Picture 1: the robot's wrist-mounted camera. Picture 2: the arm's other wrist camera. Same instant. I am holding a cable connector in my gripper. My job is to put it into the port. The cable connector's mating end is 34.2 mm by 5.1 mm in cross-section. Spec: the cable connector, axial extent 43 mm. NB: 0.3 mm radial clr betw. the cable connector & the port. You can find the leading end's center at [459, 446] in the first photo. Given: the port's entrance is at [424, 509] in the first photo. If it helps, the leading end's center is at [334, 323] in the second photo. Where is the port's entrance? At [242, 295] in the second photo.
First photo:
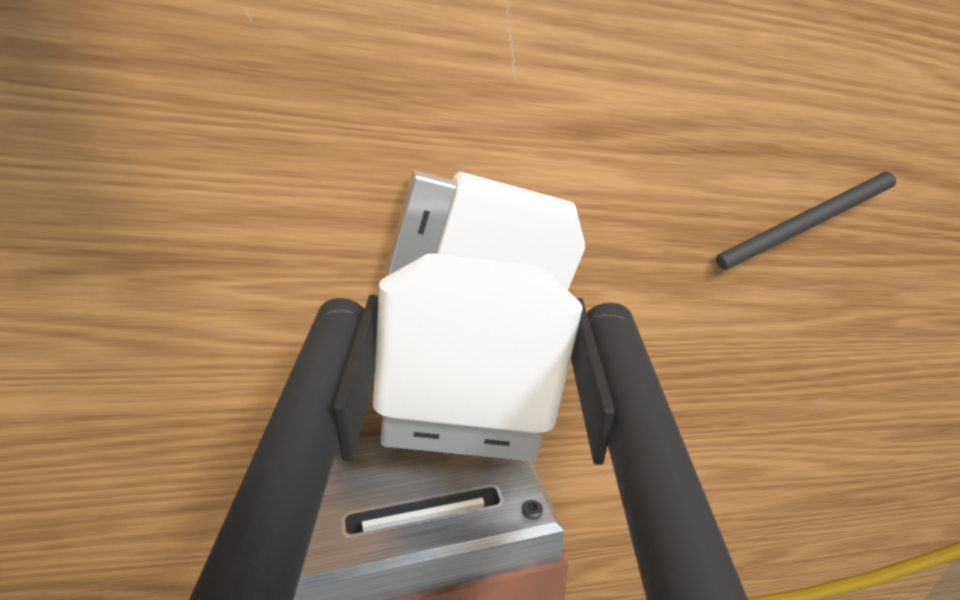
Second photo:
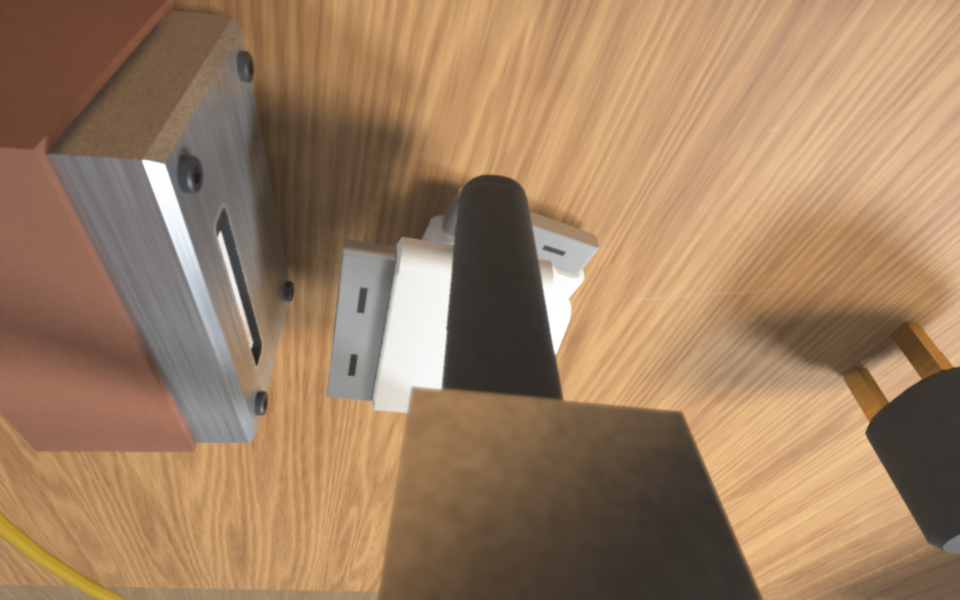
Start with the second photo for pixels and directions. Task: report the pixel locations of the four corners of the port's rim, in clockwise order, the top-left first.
[224, 203], [262, 346], [256, 369], [214, 227]
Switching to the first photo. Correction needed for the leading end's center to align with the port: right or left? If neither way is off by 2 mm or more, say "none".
left
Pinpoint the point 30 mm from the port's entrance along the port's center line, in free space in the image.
[416, 402]
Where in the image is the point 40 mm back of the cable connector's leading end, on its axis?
[483, 281]
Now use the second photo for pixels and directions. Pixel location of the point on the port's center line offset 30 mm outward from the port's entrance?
[419, 302]
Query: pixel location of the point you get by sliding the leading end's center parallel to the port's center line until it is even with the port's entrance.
[254, 320]
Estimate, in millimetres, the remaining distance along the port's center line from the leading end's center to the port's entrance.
14.5 mm
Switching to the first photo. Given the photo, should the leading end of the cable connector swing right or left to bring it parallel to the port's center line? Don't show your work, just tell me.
right
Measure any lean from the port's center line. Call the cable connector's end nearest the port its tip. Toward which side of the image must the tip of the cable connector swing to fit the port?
Right
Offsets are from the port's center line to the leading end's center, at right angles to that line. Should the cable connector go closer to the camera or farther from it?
Closer
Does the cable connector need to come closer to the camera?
Yes.
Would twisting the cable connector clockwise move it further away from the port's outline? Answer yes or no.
Yes
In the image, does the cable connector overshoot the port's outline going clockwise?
Yes.
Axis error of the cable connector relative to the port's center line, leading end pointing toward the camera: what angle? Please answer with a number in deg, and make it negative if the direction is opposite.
1.1
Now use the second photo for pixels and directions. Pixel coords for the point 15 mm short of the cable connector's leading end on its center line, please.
[414, 332]
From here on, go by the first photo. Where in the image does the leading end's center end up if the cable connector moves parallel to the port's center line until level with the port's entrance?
[461, 494]
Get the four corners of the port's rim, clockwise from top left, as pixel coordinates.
[344, 515], [495, 485], [502, 504], [345, 535]
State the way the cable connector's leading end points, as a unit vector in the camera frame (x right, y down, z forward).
[-0.13, 0.89, 0.43]
